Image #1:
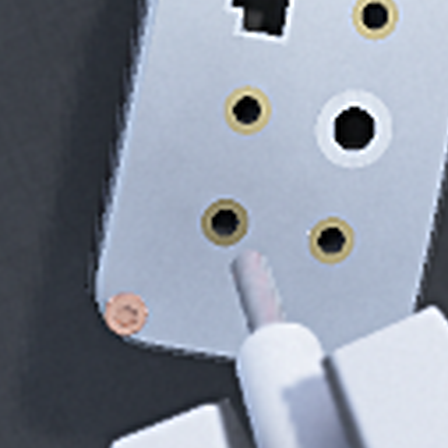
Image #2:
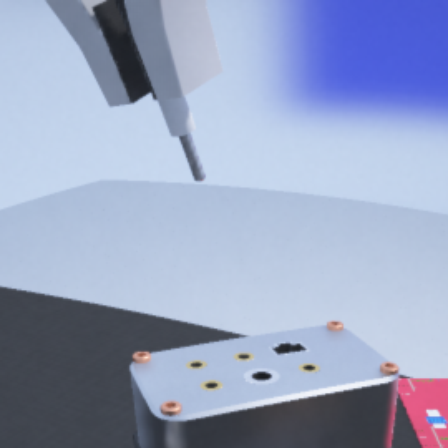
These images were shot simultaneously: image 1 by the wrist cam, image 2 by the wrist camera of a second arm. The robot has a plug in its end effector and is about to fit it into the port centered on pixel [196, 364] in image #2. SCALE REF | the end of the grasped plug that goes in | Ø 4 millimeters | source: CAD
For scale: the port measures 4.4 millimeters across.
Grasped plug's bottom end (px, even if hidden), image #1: (248, 263)
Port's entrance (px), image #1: (225, 222)
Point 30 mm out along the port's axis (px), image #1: (243, 262)
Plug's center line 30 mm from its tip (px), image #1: (302, 434)
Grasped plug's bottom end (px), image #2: (200, 179)
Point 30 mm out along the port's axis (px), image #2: (191, 285)
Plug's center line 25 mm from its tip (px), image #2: (176, 112)
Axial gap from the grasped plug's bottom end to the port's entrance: 65.0 mm
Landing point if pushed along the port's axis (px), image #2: (210, 357)
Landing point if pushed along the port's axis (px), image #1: (207, 177)
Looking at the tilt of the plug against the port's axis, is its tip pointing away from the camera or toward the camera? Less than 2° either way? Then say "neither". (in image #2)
Away
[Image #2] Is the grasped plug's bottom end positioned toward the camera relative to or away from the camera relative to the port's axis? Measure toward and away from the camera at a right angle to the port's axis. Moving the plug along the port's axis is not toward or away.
Away
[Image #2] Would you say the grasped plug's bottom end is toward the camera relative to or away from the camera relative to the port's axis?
Away
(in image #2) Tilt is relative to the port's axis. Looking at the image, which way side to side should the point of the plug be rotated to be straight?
Left
